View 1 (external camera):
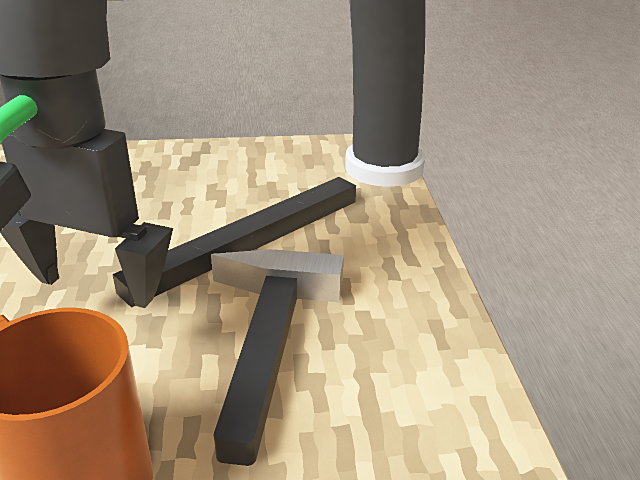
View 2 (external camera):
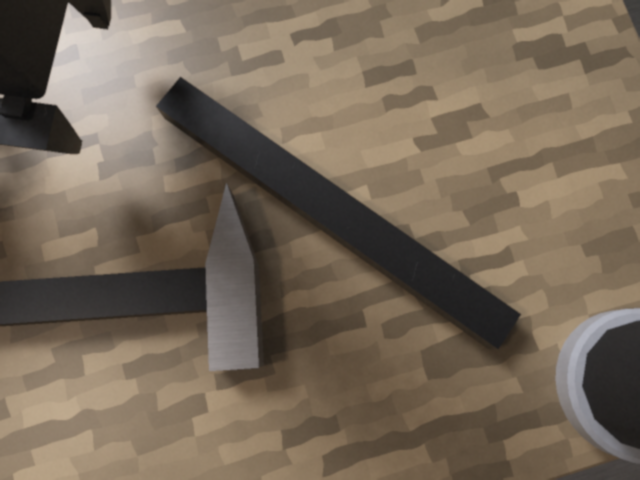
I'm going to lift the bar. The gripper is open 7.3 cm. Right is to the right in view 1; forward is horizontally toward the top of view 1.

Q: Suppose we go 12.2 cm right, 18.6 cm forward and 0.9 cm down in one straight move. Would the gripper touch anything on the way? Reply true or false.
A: false
